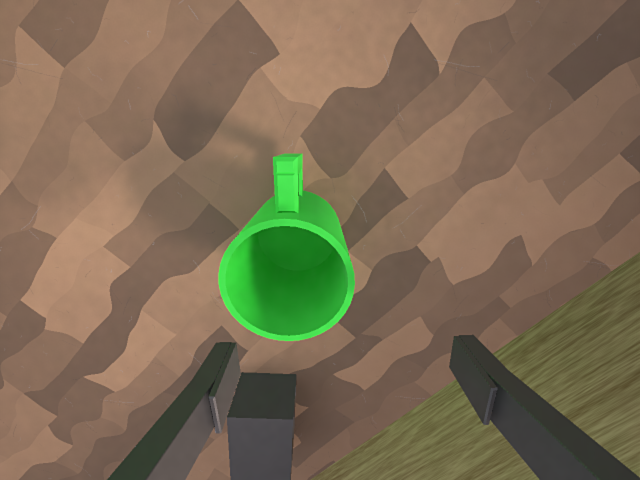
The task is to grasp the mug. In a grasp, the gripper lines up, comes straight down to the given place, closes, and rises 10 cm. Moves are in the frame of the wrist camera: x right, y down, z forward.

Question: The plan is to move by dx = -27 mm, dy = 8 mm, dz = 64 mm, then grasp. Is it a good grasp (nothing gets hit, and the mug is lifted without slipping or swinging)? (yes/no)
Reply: no

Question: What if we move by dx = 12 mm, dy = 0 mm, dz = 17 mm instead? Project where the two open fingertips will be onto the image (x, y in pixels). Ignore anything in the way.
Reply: [275, 342] and [459, 337]

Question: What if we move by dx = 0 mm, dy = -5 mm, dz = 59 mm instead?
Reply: [265, 311] and [407, 307]

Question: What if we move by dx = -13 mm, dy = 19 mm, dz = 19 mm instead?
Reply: [222, 381] and [405, 375]

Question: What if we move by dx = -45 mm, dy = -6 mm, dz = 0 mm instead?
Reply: [130, 343] and [342, 336]
